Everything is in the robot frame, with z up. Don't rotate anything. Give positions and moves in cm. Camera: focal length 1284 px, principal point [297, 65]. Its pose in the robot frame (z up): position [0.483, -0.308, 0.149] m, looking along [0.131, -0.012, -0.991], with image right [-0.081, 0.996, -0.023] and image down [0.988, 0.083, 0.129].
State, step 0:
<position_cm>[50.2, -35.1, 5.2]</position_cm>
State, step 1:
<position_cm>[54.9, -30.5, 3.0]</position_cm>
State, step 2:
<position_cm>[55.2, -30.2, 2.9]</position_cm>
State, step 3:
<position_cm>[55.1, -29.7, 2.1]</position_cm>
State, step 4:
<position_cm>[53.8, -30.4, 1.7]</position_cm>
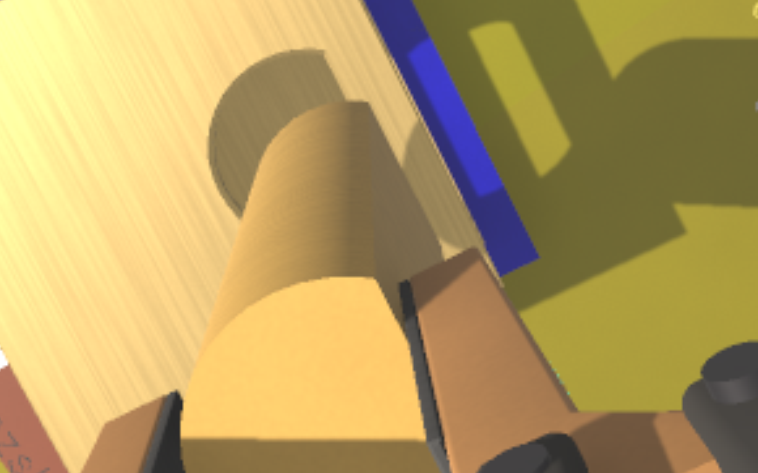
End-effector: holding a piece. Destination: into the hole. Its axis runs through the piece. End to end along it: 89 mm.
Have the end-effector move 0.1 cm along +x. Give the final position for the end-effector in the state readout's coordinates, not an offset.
[53.9, -30.4, 1.7]
